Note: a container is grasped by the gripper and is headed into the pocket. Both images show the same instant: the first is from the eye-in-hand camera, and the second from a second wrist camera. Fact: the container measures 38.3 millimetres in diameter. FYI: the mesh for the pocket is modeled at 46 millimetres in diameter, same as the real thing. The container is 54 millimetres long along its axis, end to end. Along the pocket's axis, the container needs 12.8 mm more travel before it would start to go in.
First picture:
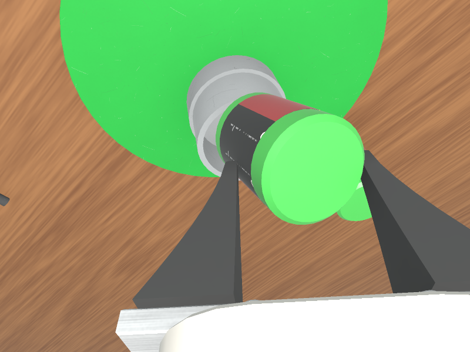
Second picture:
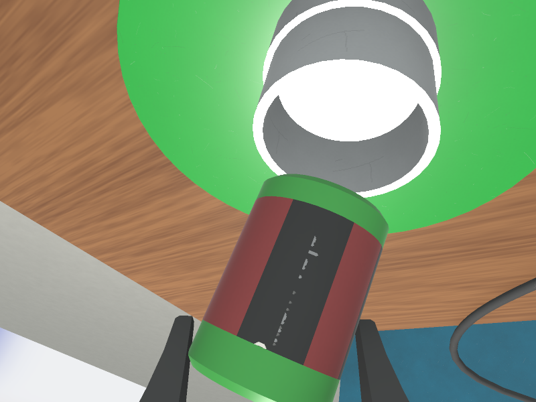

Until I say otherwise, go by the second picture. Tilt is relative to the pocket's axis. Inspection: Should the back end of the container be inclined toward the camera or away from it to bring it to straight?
The back end should be inclined 17° toward the camera.

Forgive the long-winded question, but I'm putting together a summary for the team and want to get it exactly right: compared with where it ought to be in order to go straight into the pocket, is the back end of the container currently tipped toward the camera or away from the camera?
Away

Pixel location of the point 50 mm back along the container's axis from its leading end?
(259, 375)

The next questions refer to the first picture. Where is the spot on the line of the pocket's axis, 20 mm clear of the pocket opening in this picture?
(256, 167)

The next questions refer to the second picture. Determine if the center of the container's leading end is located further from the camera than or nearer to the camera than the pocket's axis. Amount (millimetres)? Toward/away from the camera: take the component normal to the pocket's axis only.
Further, 13.5 mm

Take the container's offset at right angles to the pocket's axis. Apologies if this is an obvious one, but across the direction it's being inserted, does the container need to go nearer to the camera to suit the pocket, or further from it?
nearer

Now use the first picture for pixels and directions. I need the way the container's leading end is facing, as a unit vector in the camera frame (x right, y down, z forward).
[-0.33, -0.34, 0.88]

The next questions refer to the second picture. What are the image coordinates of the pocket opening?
(341, 141)

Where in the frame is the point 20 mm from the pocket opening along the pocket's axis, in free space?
(336, 195)

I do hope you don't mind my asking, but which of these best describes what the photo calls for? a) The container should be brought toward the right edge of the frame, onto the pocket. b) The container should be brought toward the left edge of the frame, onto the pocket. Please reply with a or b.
a

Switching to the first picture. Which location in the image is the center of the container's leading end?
(254, 134)

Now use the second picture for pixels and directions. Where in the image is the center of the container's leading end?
(325, 204)

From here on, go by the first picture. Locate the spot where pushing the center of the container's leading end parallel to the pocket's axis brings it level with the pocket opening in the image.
(248, 119)

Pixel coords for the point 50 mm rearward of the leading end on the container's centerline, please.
(312, 170)

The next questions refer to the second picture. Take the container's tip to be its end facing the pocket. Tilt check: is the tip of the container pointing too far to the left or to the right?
right

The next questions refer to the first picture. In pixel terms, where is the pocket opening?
(248, 142)

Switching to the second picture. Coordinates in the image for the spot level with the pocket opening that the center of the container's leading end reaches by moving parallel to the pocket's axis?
(329, 172)

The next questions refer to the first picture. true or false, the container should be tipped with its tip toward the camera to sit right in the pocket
true

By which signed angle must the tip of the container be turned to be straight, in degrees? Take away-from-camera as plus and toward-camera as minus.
-16°
